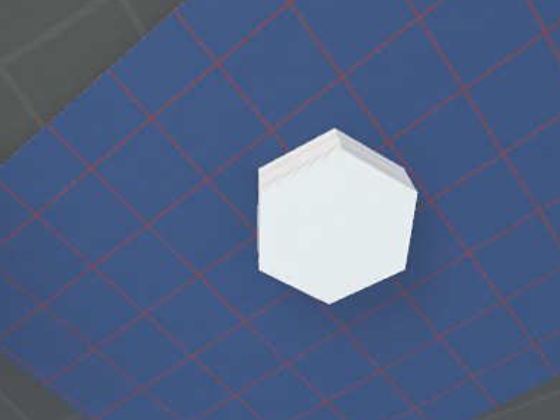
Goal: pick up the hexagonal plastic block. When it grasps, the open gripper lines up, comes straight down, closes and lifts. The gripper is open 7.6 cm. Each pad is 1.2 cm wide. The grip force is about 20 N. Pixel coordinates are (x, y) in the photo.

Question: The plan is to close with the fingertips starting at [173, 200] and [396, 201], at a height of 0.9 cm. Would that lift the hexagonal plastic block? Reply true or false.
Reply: false
